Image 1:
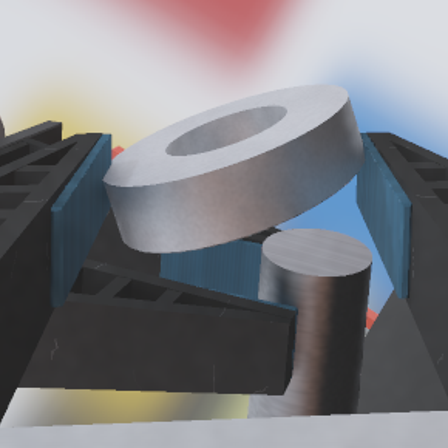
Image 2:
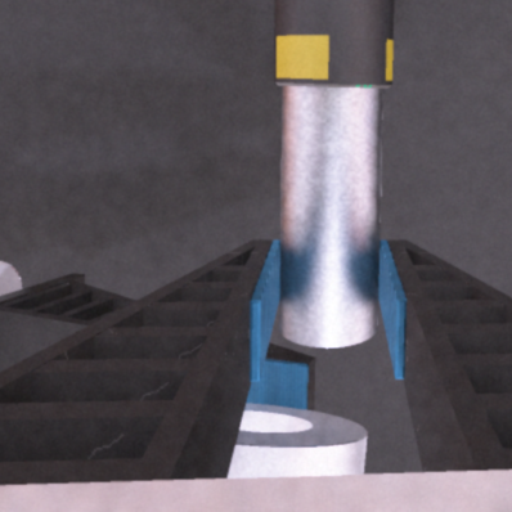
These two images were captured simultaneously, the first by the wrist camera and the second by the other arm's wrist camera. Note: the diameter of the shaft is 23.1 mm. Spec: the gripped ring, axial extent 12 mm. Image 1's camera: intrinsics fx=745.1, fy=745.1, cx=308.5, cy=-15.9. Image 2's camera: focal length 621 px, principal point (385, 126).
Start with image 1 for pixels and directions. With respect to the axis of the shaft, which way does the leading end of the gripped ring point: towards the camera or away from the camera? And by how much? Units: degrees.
1° away

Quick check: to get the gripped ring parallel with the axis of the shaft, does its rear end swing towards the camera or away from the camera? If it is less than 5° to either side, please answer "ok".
ok

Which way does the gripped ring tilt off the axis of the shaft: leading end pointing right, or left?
right

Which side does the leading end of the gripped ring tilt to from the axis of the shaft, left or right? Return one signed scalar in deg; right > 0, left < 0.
22

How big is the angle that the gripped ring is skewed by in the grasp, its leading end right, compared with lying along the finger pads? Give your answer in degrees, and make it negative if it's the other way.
18

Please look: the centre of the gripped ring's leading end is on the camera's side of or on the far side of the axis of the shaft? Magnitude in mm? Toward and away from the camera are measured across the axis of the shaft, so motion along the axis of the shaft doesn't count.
11.6 mm to the camera's side

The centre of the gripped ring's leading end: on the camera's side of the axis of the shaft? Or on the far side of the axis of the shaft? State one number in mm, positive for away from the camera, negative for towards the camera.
-11.6
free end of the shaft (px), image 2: (328, 326)
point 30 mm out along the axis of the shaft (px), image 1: (330, 109)
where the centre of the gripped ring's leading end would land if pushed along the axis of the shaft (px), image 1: (238, 269)
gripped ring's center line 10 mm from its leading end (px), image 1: (230, 139)
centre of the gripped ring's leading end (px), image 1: (245, 188)
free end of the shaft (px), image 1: (317, 250)
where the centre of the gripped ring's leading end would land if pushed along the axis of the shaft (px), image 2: (257, 349)
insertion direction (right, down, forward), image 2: [0.03, -1.00, -0.08]
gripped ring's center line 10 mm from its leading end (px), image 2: (249, 472)
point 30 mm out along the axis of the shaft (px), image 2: (326, 447)
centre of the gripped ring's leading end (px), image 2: (257, 420)
